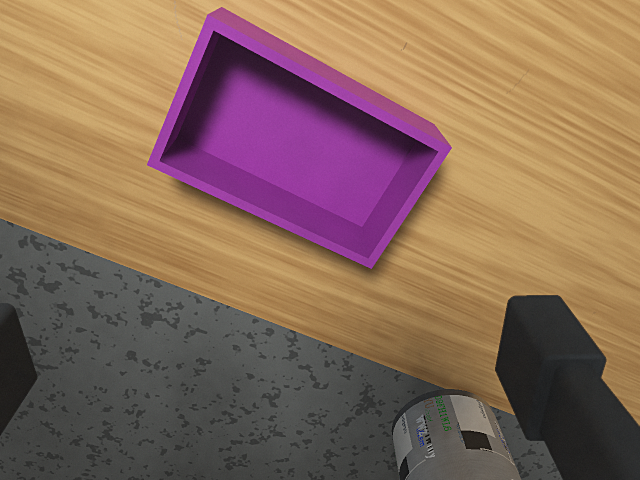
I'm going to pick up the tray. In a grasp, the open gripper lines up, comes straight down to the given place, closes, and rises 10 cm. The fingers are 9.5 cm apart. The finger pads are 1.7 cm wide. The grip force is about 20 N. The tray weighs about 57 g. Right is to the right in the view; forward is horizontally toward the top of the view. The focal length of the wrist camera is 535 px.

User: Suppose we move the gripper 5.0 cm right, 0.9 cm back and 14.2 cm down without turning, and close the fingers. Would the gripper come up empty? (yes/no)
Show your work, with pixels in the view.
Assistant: Open fingertips: [296, 155] and [508, 152]
Their height above the table: 1.7 cm
Way in: clear.
The fingers overlap it by 1.9 cm from their tips.
Width at the pads: 1.2 cm
Once gripped, the pads press on it head-on.
Weight: about 57 g
Center of mass: [299, 140], 5.6 cm horizontally from the middle of where it's gripped
The pads can hold that.
Answer: no
